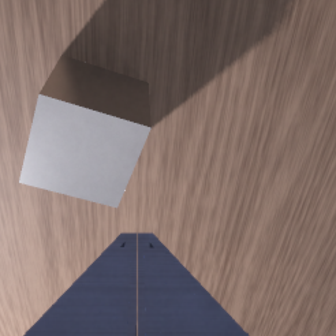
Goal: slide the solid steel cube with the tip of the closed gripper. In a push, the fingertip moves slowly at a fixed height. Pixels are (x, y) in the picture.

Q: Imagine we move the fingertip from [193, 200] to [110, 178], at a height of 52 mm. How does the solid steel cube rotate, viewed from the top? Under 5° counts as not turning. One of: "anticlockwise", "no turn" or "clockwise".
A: clockwise
